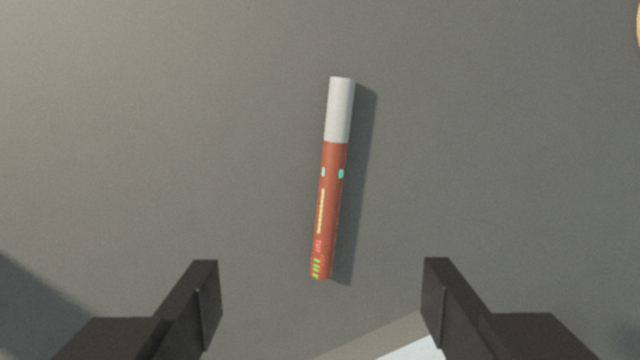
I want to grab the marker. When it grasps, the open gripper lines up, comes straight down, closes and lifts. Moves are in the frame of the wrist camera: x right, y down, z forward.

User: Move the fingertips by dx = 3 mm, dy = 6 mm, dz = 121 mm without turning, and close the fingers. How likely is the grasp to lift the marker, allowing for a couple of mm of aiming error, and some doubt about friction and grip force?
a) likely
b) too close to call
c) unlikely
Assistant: b

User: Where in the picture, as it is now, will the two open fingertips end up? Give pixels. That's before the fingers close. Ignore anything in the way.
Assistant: [274, 241] and [374, 240]

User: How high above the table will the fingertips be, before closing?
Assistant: 9 mm

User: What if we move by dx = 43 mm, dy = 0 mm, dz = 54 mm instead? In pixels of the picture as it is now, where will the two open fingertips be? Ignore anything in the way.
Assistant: [333, 253] and [471, 252]

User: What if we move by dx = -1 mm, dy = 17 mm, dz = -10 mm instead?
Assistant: [208, 347] and [426, 345]

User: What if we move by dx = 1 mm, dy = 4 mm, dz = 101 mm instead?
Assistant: [267, 244] and [376, 242]
